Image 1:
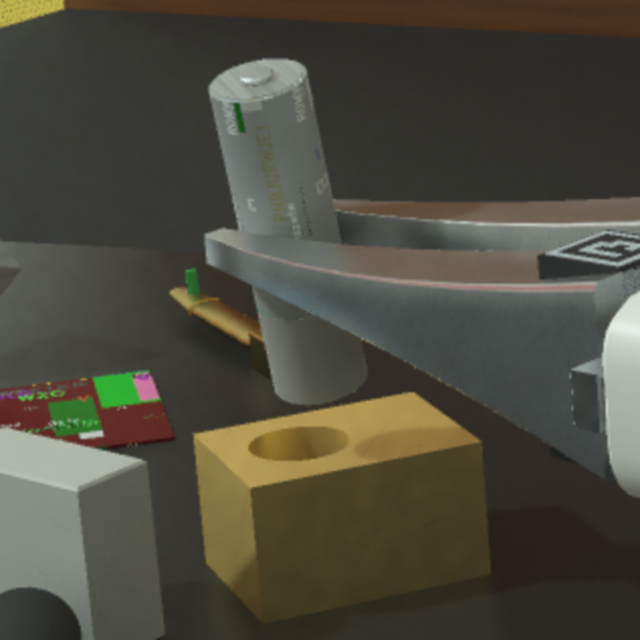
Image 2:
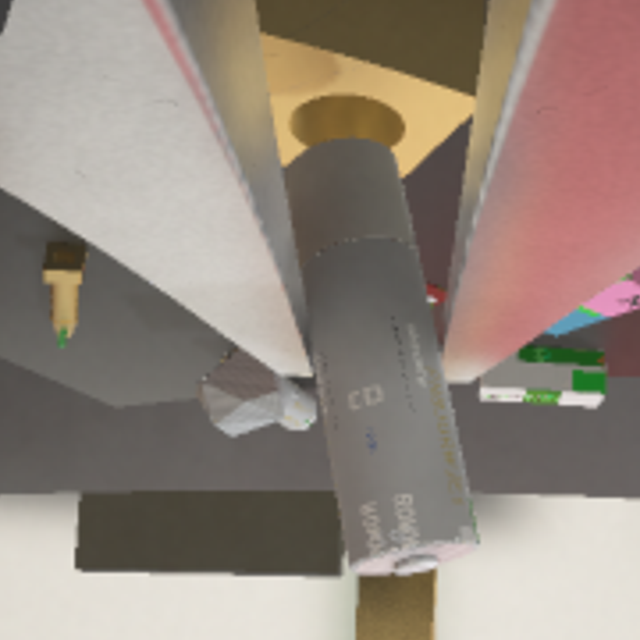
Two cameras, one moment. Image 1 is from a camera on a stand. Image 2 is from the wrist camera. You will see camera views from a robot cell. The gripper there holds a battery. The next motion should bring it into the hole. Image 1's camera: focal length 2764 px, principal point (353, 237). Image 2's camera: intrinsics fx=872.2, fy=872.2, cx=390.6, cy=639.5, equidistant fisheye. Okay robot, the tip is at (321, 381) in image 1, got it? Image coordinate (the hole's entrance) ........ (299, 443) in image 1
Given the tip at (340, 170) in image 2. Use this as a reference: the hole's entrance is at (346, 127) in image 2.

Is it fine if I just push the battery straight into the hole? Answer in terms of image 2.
No. Tilt the battery's tail end 12.2° left and 5.5° to the far side, pivoting on its tip. Shift the battery 7.9 mm to the far side. Then push it straight in.

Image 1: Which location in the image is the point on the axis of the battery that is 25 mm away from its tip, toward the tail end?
(297, 269)

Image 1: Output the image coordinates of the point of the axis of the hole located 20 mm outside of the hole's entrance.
(290, 346)

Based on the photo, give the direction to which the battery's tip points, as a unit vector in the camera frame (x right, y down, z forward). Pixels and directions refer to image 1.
[0.17, 0.88, 0.45]

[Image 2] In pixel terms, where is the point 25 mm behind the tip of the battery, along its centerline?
(366, 301)

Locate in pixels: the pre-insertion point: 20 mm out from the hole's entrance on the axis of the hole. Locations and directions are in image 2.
(339, 223)

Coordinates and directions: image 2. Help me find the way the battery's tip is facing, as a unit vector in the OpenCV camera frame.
[-0.17, -0.98, 0.09]

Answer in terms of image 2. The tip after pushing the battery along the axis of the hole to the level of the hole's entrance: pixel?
(346, 101)

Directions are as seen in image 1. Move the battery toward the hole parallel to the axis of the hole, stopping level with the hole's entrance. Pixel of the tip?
(327, 450)

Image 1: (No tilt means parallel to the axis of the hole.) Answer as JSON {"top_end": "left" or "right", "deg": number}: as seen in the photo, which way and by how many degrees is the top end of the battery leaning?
{"top_end": "left", "deg": 6.1}

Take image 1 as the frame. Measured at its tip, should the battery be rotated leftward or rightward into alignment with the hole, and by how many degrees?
Leftward, 6.1°
